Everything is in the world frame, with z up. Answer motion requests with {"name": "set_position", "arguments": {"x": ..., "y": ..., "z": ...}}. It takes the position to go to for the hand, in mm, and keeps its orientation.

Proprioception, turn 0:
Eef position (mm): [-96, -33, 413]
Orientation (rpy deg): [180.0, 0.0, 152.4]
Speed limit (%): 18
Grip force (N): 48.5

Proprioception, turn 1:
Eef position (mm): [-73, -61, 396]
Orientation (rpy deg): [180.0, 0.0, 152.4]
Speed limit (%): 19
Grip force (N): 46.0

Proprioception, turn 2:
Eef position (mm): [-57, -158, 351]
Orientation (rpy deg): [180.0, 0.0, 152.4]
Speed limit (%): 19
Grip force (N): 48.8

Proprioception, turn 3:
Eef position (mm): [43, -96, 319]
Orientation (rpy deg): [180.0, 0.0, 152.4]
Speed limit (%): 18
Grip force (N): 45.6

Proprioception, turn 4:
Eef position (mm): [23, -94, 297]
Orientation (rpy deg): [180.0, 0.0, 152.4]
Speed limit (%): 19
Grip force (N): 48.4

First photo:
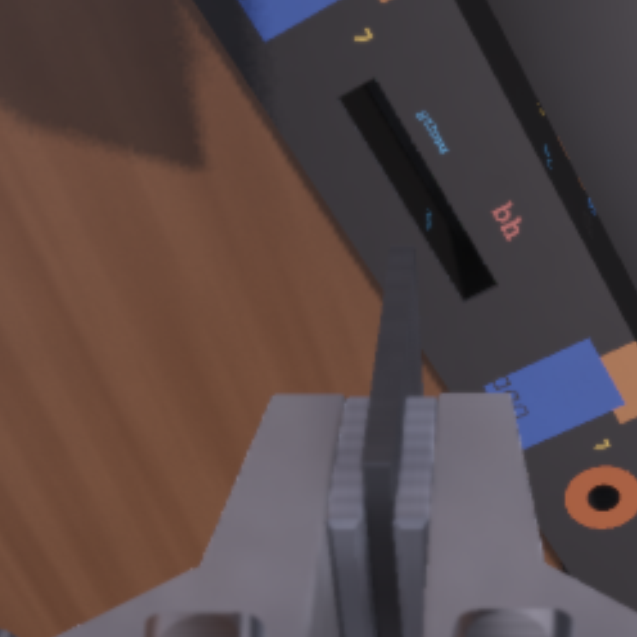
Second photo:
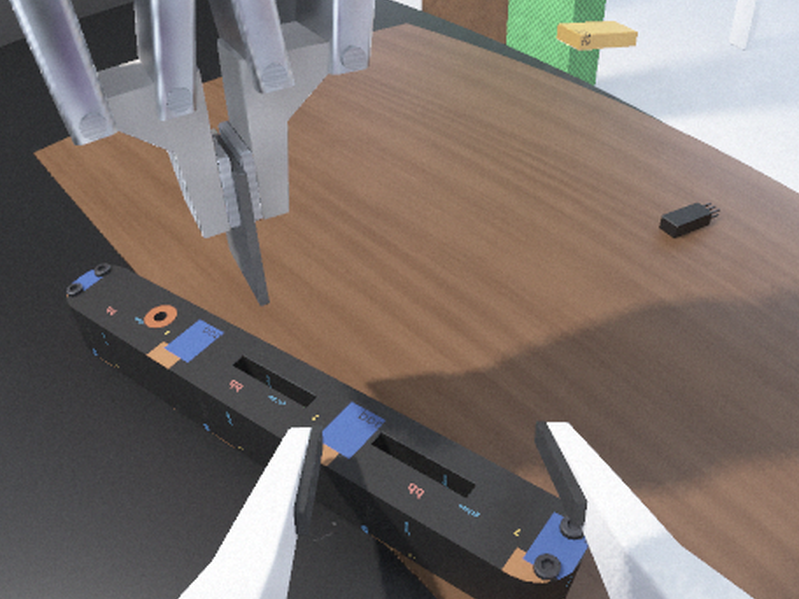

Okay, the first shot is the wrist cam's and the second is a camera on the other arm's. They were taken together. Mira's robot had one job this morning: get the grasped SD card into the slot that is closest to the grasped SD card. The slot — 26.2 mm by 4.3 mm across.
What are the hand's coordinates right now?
[23, -94, 297]
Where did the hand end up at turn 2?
[-57, -158, 351]
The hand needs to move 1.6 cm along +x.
{"name": "set_position", "arguments": {"x": 39, "y": -94, "z": 297}}
